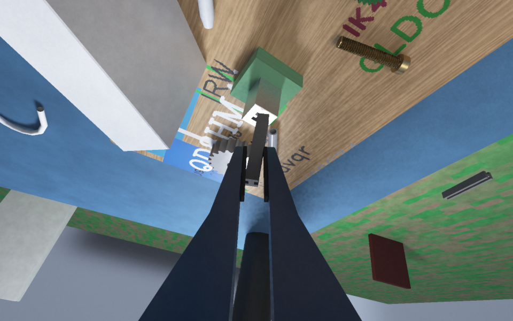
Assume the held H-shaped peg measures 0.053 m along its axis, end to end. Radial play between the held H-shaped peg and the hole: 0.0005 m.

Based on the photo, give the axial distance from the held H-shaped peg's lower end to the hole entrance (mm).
4
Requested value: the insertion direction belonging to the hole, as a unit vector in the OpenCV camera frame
[0.15, -0.81, 0.57]
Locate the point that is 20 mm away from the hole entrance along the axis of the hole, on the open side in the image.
(254, 139)
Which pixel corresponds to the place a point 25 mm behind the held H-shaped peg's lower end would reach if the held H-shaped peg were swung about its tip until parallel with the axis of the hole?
(258, 145)
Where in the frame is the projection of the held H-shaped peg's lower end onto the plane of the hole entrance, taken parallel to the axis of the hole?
(264, 113)
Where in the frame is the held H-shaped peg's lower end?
(263, 117)
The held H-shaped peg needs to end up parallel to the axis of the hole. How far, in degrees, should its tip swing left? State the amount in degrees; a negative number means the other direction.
0.0
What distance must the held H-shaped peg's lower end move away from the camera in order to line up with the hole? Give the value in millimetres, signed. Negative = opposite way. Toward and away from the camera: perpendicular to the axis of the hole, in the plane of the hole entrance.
6
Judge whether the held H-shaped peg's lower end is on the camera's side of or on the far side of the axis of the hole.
camera's side
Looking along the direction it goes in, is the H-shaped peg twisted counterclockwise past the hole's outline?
Yes.
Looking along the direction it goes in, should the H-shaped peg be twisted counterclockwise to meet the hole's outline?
No.
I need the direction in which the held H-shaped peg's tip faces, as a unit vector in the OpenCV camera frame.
[0.15, -0.81, 0.57]
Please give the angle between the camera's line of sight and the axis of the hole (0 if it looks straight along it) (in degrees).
46.0
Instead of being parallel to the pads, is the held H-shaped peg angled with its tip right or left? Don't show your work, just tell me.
right
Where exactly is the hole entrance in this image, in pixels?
(259, 118)
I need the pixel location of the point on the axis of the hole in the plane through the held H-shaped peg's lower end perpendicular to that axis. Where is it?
(258, 122)
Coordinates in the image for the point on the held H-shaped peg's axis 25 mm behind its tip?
(258, 145)
